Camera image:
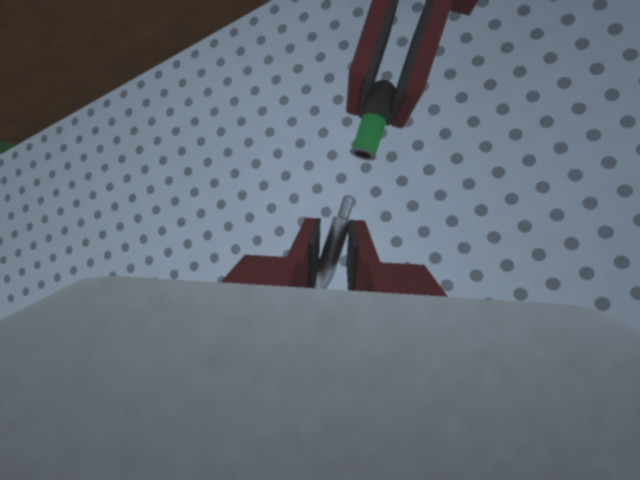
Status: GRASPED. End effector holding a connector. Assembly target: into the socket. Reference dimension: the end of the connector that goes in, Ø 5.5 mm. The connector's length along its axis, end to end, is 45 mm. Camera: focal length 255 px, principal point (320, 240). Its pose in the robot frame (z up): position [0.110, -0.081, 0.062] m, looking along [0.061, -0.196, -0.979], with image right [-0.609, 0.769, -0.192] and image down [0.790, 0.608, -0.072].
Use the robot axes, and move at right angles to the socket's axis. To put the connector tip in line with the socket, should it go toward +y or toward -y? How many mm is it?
+y, 4 mm
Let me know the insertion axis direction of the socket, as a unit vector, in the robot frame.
[-0.94, -0.34, 0.01]
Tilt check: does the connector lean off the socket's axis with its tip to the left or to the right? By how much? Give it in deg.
0°
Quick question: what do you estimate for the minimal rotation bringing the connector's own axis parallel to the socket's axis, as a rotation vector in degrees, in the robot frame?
[0, 0, 0]
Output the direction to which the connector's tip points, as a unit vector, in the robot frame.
[-0.94, -0.34, 0.01]
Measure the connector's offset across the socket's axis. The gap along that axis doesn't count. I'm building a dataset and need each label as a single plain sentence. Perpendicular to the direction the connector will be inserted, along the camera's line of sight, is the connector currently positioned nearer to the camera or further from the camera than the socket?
It is positioned further from the camera.
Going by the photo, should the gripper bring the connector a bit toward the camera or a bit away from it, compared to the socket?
A bit toward the camera, 32 mm.
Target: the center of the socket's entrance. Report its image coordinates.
(362, 154)
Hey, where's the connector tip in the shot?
(349, 196)
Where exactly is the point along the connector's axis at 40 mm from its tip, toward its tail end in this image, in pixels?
(322, 279)
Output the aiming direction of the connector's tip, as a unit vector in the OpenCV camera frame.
[0.31, -0.95, 0.00]
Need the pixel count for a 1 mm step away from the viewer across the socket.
1.1
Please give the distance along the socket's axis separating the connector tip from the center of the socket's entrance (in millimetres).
9 mm
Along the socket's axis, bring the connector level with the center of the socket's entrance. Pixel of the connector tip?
(355, 178)
